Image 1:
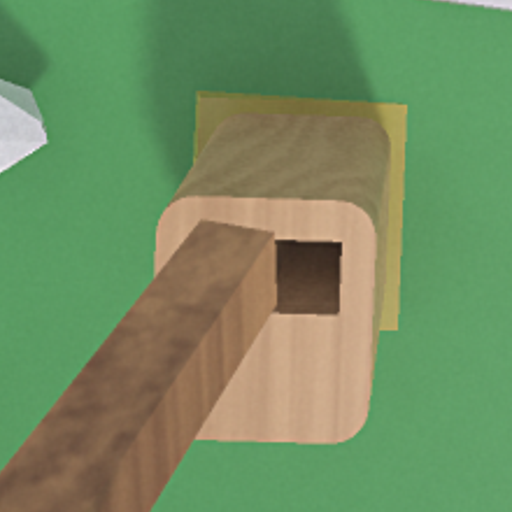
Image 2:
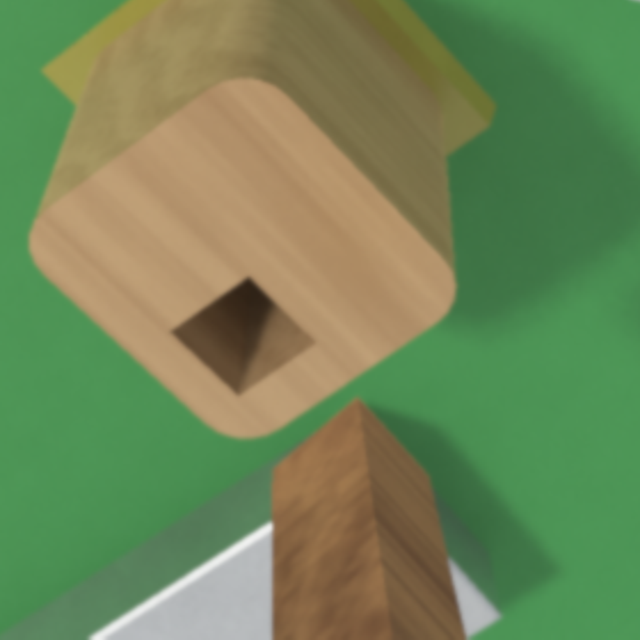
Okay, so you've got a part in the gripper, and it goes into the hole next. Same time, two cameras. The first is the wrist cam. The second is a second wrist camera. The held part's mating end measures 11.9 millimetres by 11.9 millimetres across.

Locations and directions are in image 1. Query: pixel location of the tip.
[238, 261]
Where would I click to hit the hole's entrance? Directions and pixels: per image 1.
[303, 277]
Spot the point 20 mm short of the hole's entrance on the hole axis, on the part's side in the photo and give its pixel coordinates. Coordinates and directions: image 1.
[284, 344]
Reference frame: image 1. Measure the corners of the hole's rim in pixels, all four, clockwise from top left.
[268, 239], [342, 241], [339, 315], [265, 313]
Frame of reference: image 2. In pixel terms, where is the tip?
[351, 472]
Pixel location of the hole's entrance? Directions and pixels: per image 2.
[243, 337]
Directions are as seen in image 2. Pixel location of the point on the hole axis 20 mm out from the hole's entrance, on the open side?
[228, 454]
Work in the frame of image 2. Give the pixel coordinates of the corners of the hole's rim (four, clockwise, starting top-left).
[169, 331], [248, 276], [316, 342], [238, 396]
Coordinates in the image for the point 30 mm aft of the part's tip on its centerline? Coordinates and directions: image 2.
[367, 610]
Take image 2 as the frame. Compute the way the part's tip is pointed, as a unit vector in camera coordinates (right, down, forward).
[-0.11, -0.08, 0.99]
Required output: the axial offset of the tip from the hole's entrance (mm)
18.5 mm
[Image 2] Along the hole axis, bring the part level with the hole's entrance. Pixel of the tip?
[353, 363]
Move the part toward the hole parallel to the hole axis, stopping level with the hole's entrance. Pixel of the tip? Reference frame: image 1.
[261, 208]
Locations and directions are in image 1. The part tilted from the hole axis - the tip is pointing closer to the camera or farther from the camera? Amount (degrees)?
closer, 16 deg
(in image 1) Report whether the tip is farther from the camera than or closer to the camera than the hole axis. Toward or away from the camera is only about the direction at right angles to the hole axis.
closer
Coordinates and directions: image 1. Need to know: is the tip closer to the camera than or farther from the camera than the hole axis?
closer
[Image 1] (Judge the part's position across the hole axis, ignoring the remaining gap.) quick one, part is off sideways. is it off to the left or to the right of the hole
to the left
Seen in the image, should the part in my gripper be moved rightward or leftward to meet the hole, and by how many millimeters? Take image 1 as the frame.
Rightward, 10.4 mm
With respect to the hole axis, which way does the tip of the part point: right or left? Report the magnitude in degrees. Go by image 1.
right, 10 deg
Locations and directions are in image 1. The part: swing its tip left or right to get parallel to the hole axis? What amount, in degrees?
left, 10 deg
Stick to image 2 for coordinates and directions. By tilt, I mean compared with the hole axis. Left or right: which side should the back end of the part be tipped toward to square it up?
Left
